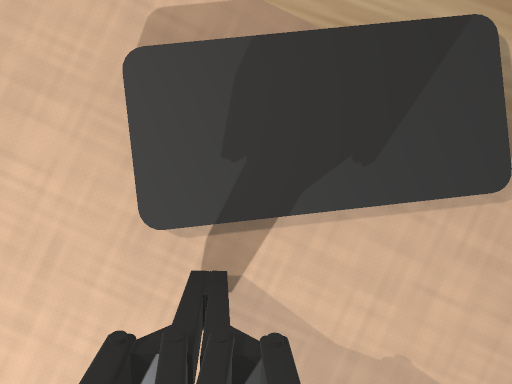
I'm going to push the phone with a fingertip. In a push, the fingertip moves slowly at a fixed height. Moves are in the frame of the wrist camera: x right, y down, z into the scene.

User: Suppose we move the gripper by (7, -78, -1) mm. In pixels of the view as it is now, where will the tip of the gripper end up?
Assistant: (228, 78)

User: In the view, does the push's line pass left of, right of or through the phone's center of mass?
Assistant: Left of it

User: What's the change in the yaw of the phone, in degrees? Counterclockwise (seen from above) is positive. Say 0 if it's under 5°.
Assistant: -37
